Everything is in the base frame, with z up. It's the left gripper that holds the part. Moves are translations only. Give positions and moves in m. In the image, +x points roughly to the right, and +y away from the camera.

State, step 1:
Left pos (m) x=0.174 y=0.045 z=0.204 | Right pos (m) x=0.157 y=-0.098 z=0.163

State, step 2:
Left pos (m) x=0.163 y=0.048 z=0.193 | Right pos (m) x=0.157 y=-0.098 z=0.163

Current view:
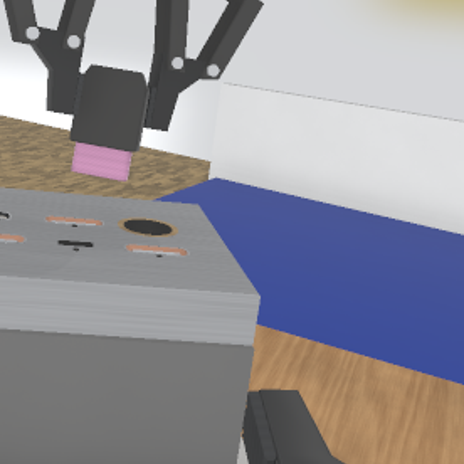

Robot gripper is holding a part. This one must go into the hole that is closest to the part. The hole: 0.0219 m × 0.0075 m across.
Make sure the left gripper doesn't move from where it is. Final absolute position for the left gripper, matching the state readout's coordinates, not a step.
x=0.163 y=0.048 z=0.193
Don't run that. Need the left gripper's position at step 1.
x=0.174 y=0.045 z=0.204
